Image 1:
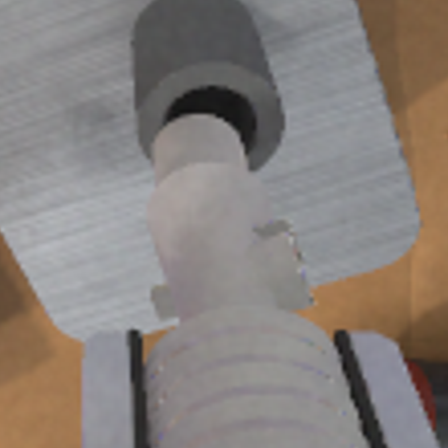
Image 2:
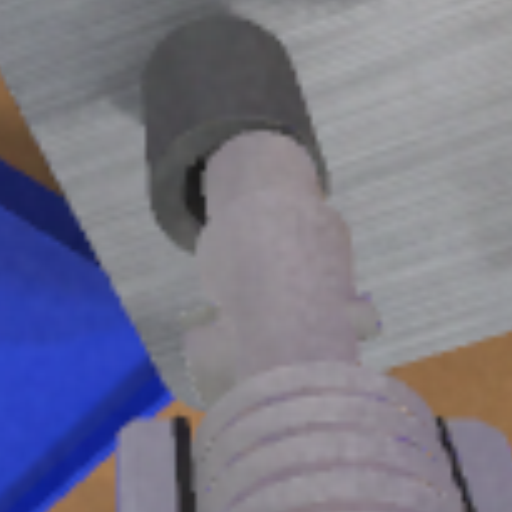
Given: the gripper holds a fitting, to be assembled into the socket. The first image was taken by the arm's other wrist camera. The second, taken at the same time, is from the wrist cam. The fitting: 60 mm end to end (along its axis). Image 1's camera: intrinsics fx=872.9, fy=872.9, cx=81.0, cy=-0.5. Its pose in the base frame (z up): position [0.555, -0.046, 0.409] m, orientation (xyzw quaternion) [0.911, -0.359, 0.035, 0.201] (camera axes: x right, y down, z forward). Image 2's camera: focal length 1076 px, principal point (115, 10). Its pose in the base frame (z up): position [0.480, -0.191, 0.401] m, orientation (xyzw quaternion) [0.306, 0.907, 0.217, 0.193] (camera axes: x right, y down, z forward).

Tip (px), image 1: (196, 149)
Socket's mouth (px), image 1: (210, 128)
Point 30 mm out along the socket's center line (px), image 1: (237, 263)
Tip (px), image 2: (258, 176)
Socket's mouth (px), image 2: (239, 193)
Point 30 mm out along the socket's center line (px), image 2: (273, 364)
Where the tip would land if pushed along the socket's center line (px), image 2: (257, 171)
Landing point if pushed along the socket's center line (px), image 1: (195, 145)
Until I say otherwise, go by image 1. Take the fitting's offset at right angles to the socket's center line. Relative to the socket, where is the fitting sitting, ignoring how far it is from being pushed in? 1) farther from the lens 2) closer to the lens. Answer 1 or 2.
1
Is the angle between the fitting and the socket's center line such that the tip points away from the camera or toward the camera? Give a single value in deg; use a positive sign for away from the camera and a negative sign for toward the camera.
0
